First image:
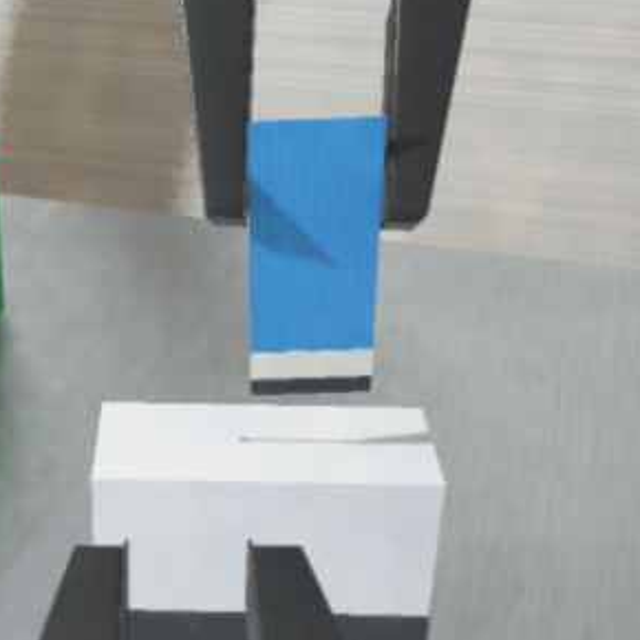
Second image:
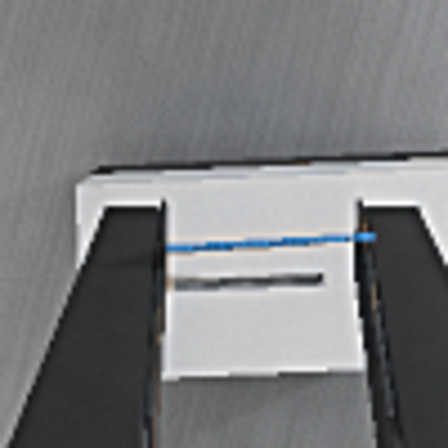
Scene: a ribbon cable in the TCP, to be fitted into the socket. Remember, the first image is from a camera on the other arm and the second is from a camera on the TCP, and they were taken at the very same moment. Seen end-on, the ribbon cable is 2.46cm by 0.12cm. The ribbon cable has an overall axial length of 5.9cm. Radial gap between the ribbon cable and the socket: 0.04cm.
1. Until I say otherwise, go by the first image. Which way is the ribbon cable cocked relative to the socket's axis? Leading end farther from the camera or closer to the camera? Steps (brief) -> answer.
If it were straight, the ribbon cable would be seen about 63° from end-on
It's seen about 56° from end-on
Its back end leans 63 - 56 = 7° closer to the camera, so its leading end points farther from the camera
=> farther

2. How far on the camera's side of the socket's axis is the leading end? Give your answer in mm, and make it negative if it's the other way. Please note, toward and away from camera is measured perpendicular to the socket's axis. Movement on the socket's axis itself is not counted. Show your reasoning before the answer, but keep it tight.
Leading end at (310, 392), socket at (299, 439)
Gap along the axis ≈ 15.9 mm
Pushed straight in, it lands at (305, 458)
Its miss has a component of 18.8 px closer to the camera
Scale that way ≈ 2.32 px/mm
Offset = 18.8 / 2.32 = 8.1 mm
=> 8.1

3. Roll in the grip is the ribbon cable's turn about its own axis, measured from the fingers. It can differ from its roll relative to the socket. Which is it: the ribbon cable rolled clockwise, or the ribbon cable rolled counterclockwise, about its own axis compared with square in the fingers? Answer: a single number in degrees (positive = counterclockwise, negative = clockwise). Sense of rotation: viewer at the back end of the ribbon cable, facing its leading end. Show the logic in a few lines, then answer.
Across its leading end, its midline runs from (250, 393) to (370, 390)
Square in the fingers, that would run from (250, 392) to (370, 392)
So it's rolled about 3° counterclockwise
=> 3

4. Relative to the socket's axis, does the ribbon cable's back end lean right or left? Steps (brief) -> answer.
Leading end at (310, 392)
50 mm back along its center line: (315, 165)
If it were straight, that would be at (327, 154)
The difference has a component of 10.8 px left
At about 5.46 px/mm, that's 10.8 / 5.46 = 2.0 mm
Its back end leans asin(2.0 / 50) = 2° that way, so its leading end points right
=> left

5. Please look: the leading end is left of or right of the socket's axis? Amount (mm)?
1.5 mm right

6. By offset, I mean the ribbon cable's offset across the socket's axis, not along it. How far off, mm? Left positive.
-1.5 mm

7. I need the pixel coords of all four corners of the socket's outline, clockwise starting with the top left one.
(241, 436), (357, 438), (358, 442), (241, 440)

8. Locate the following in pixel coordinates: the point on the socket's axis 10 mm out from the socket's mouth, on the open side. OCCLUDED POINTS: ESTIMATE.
(302, 398)

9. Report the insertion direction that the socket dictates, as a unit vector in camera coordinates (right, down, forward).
[0.00, 0.87, 0.50]

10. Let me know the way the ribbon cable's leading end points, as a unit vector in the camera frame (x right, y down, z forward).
[0.05, 0.81, 0.59]

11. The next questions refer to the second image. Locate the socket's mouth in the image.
(247, 283)

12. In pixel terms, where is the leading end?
(242, 245)

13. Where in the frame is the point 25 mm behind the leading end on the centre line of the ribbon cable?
(252, 244)

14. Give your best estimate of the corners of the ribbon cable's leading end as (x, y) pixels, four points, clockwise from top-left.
(165, 246), (319, 237), (319, 244), (165, 253)

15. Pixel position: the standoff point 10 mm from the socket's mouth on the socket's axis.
(248, 291)

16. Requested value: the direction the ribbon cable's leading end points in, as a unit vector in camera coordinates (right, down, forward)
[-0.05, 0.11, 0.99]

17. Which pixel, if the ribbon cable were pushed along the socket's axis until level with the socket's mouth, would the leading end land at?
(241, 235)
